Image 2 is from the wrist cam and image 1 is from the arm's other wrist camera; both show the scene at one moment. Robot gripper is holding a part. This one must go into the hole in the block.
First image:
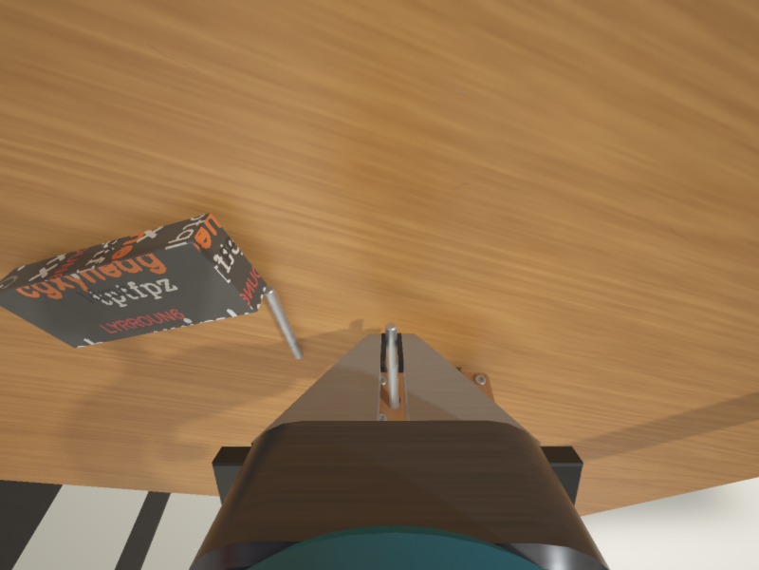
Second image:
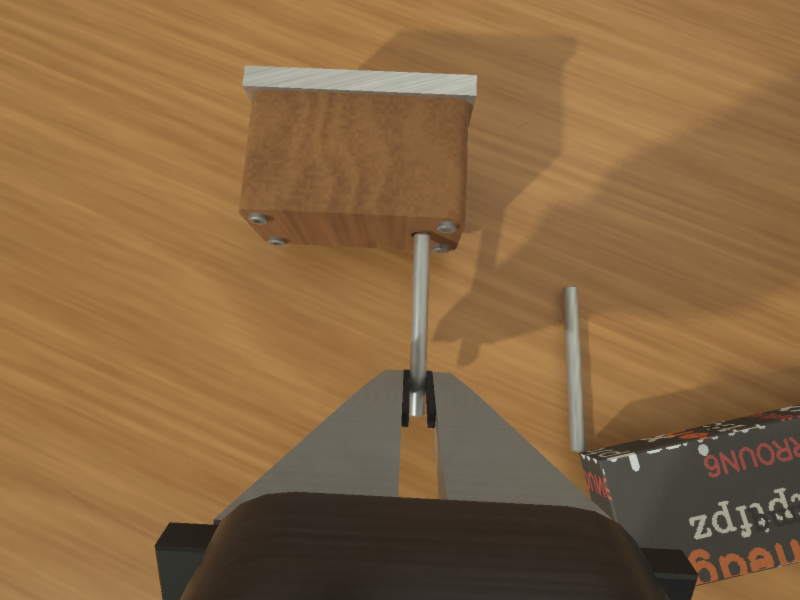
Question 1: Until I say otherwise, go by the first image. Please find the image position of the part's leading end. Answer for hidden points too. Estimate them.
(394, 405)
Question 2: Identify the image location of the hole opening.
(394, 400)
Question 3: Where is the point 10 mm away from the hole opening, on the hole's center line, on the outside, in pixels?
(394, 391)
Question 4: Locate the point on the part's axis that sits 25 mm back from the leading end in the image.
(392, 374)
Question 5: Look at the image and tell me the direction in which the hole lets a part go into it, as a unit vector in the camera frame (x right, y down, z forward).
[0.04, 0.69, 0.72]
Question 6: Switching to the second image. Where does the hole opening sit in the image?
(421, 235)
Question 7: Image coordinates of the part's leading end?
(422, 233)
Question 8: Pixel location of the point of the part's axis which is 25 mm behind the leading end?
(419, 312)
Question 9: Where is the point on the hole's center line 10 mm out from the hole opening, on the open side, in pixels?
(419, 265)
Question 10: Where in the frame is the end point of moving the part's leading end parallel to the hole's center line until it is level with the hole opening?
(422, 231)
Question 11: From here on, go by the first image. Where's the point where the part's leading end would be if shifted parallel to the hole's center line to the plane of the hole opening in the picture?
(394, 405)
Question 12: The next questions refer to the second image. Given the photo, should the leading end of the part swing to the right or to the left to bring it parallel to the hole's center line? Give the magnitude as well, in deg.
1° right
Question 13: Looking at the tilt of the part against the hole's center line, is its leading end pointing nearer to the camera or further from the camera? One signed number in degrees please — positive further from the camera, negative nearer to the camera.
-12
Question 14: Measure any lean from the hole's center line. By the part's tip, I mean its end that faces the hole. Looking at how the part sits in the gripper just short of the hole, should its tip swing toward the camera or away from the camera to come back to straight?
Its tip should swing 12° away from the camera.
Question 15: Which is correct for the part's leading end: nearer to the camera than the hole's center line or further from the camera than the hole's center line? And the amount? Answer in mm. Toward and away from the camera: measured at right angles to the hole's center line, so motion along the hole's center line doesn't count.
3.2 mm nearer
